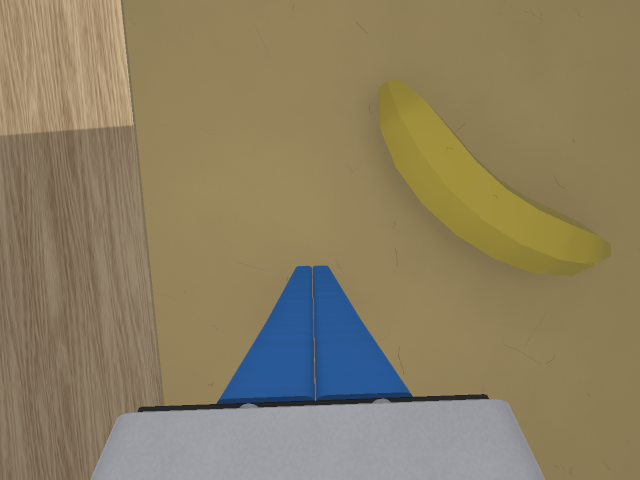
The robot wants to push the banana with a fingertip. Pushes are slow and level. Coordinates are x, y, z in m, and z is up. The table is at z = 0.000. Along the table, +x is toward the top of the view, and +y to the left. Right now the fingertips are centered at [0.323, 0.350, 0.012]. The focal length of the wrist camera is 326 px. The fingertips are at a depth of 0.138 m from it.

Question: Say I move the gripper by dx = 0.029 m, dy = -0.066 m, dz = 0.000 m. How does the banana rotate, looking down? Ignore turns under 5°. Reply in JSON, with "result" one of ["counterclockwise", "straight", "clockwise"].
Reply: {"result": "straight"}
